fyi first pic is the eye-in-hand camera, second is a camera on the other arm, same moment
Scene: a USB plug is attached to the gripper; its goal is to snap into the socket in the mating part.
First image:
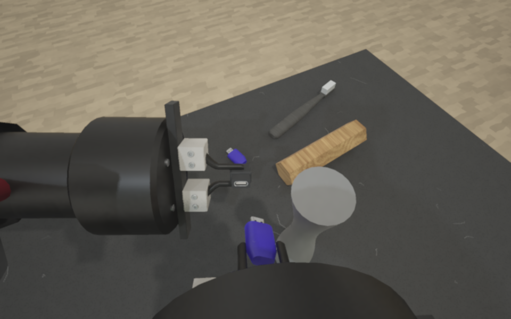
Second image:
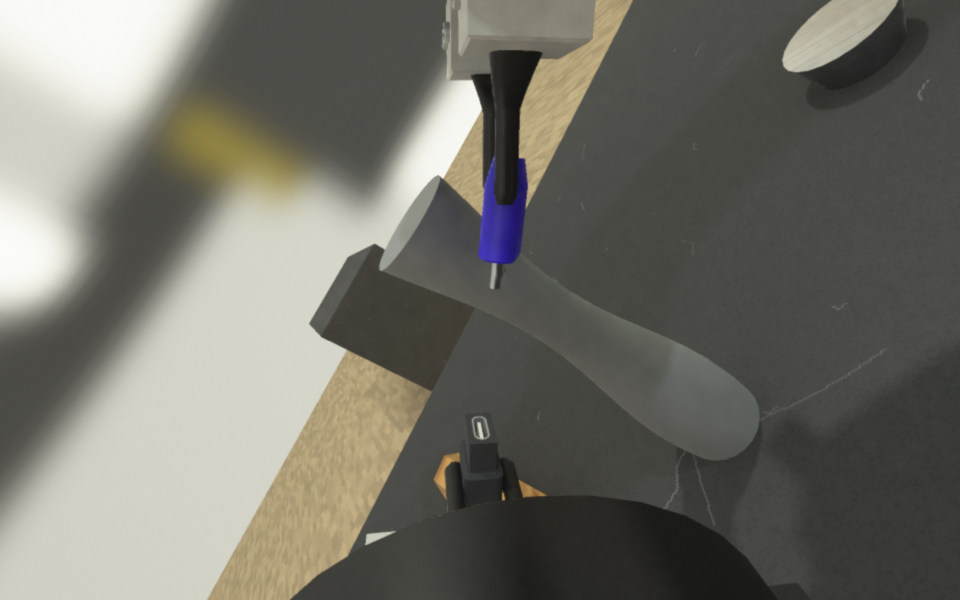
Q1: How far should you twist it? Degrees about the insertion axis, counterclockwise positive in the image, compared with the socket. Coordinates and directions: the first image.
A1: +20
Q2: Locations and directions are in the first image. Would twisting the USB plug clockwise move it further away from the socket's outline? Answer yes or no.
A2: Yes
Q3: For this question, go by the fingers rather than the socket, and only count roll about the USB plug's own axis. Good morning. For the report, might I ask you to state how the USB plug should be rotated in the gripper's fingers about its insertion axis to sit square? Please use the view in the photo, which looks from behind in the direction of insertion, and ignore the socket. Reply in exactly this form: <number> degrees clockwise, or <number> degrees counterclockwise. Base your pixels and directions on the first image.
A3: 20 degrees counterclockwise
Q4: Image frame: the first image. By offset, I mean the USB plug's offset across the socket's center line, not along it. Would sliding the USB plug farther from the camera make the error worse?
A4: Yes
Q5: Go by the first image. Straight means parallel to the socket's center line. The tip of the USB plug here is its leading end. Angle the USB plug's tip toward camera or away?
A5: away
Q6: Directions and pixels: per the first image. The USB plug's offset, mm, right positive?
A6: 8 mm
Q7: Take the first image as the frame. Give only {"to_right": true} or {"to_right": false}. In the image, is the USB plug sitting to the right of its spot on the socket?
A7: {"to_right": true}
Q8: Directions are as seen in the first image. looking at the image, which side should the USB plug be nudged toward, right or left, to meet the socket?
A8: left
